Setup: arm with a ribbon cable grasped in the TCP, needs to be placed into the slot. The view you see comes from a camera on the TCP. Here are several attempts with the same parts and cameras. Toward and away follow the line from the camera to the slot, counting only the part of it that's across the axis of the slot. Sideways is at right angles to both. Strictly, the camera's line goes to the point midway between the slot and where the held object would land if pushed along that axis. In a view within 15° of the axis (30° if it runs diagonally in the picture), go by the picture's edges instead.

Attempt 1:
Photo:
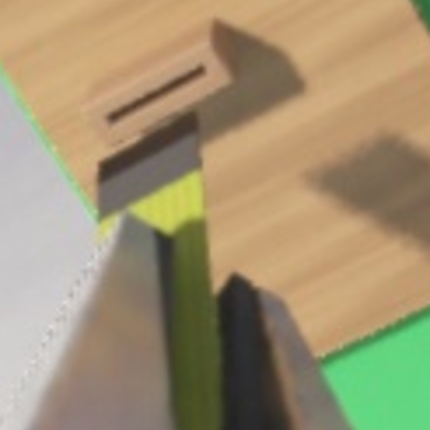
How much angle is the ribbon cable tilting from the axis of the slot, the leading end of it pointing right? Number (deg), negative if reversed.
-9
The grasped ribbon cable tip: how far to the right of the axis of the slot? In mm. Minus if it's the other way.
0.0
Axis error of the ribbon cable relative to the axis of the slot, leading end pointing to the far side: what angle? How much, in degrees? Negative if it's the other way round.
-8
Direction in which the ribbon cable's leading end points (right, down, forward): [-0.06, -0.44, 0.89]

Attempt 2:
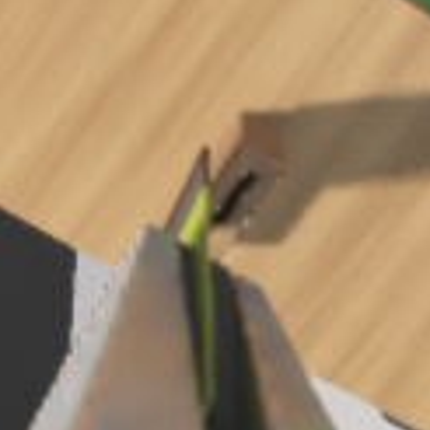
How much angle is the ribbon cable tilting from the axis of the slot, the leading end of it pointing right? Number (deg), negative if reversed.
-1
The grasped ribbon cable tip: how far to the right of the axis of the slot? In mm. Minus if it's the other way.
-3.7
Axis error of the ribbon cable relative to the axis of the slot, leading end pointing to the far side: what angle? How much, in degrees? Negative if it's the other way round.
7
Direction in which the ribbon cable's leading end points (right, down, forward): [-0.01, -0.25, 0.97]

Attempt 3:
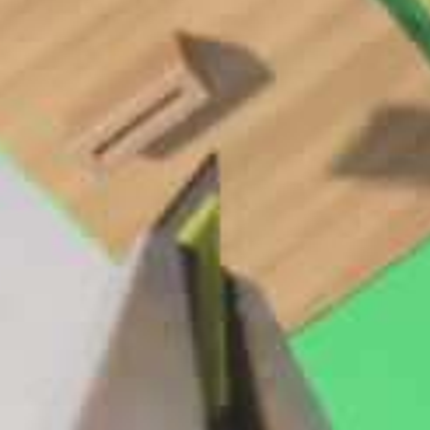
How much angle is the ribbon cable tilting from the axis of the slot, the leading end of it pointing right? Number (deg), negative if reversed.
6
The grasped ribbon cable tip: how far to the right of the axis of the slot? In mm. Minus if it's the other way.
2.4
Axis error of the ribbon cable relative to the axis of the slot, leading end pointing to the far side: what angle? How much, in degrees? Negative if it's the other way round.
11
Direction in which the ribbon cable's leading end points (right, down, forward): [-0.01, -0.25, 0.97]

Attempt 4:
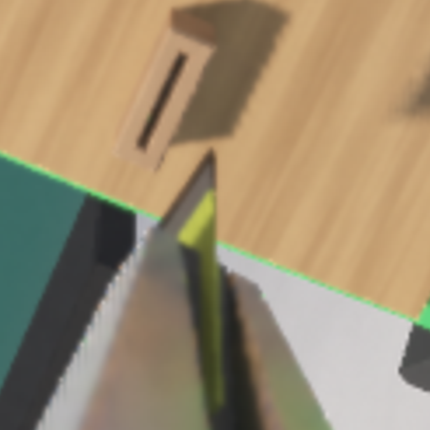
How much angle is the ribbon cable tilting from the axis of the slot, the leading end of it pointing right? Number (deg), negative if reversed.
0
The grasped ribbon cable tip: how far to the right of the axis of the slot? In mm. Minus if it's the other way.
2.3
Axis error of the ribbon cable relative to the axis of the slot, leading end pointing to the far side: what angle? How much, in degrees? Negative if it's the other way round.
0
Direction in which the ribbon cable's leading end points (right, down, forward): [-0.01, -0.25, 0.97]

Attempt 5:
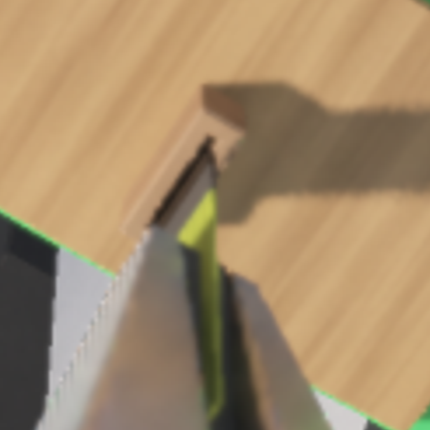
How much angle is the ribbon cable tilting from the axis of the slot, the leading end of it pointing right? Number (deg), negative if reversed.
0
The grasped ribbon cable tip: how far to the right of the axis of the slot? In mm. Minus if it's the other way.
0.0
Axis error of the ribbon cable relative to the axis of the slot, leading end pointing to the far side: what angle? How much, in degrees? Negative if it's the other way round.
0
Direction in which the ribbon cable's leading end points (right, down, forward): [-0.01, -0.25, 0.97]

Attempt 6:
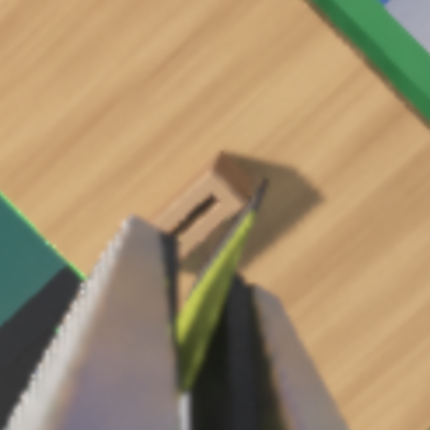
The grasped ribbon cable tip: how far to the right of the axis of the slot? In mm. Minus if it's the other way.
4.8
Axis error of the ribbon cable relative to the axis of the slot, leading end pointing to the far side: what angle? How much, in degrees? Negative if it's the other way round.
1
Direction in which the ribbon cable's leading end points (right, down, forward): [0.14, -0.17, 0.98]

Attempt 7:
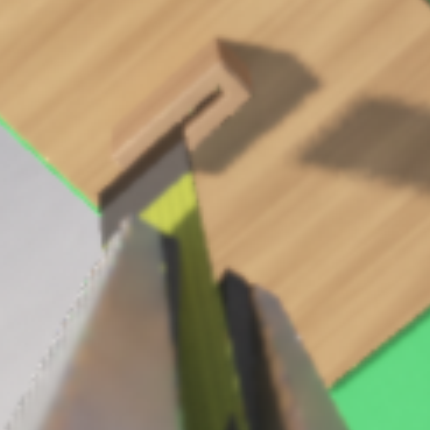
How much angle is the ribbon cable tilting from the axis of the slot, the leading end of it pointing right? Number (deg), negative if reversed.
-3
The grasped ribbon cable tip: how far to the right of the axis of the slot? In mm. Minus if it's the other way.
-4.3
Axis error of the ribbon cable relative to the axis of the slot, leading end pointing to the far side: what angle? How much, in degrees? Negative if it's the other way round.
-3
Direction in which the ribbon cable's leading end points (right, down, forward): [-0.11, -0.35, 0.93]

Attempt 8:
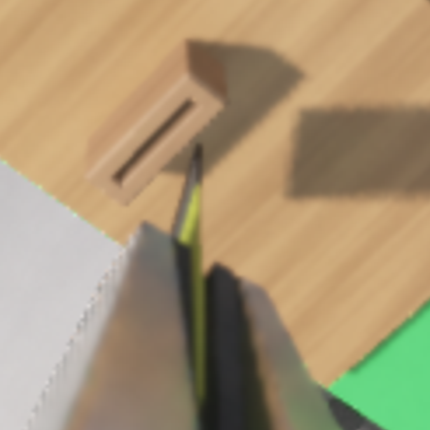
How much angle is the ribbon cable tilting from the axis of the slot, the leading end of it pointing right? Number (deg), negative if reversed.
1
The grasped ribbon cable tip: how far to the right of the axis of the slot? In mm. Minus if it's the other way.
2.6
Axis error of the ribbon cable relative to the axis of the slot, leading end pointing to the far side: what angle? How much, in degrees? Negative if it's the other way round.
9
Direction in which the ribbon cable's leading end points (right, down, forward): [-0.01, -0.25, 0.97]
